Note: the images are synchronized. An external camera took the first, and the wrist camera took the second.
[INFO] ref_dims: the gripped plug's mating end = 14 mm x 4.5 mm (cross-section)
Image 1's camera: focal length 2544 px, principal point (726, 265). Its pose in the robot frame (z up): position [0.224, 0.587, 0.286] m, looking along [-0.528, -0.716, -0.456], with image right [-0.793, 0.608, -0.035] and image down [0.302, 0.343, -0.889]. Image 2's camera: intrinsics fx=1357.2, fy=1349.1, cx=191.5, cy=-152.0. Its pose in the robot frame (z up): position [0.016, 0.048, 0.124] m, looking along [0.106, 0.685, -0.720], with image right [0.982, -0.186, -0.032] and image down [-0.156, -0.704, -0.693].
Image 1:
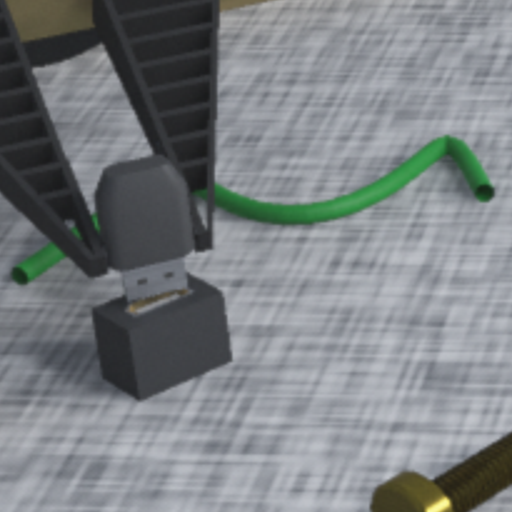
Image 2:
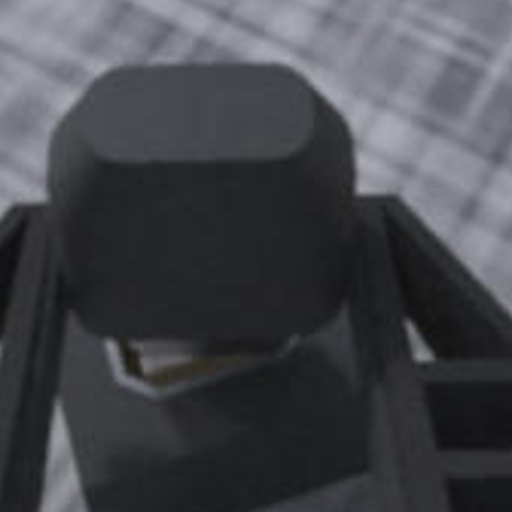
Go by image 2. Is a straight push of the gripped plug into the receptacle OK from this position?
Not yet. Twist the gripped plug 17.2 degrees counterclockwise, as seen from its tail end. Then slide it straight in.
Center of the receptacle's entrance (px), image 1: (157, 299)
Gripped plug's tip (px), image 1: (155, 291)
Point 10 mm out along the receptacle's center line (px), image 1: (151, 260)
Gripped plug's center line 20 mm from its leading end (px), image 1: (143, 212)
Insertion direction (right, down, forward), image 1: [0.03, 0.89, 0.46]
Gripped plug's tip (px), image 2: (209, 330)
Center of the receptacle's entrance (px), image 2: (209, 340)
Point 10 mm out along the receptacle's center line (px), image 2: (206, 283)
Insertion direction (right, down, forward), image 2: [0.03, 0.69, 0.72]
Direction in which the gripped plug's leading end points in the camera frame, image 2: [0.03, 0.69, 0.72]
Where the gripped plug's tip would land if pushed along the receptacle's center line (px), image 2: (210, 342)
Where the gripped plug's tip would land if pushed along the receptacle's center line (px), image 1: (156, 299)
